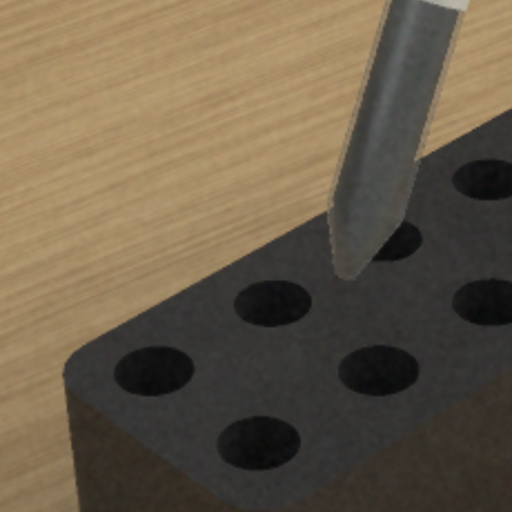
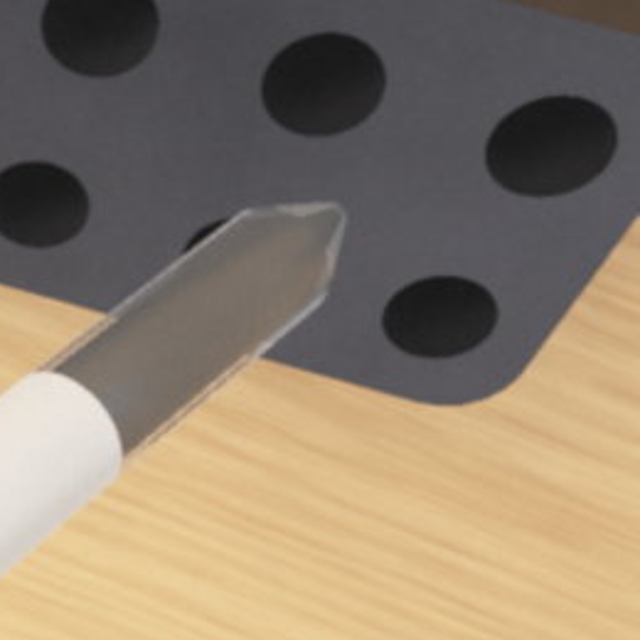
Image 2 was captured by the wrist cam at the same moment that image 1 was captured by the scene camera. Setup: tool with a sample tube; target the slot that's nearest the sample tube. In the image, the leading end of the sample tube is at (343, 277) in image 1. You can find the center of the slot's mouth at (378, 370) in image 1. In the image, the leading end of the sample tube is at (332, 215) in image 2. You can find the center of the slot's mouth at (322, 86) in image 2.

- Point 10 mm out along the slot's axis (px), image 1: (377, 328)
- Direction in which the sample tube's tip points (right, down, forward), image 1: [-0.28, 0.95, 0.15]
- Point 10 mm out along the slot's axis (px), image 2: (321, 127)
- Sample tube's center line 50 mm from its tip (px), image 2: (90, 411)
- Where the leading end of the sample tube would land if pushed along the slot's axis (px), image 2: (333, 123)
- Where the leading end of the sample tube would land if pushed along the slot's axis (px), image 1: (348, 367)
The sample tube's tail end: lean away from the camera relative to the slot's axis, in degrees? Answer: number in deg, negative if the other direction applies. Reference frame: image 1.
25
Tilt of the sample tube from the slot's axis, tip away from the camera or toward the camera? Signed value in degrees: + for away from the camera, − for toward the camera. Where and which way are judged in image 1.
-25
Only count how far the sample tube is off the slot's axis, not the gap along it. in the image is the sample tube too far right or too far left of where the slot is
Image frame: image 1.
too far left
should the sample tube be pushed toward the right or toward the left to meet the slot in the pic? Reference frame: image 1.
toward the right
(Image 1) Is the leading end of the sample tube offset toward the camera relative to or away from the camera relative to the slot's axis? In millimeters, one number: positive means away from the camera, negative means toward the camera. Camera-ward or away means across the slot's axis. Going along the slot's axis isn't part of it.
1
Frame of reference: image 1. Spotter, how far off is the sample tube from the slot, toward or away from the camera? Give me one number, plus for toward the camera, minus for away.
-1 mm
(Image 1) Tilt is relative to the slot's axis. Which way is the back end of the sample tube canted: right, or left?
It's canted right.
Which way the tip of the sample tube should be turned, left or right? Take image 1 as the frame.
It should be turned to the right.
